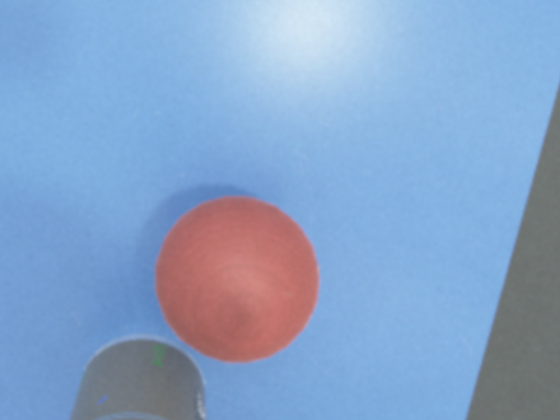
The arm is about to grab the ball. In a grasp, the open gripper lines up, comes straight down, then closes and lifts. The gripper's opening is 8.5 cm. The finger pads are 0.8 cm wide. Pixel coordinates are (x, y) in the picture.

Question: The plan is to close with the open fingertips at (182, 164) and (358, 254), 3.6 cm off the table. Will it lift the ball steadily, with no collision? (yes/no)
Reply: no
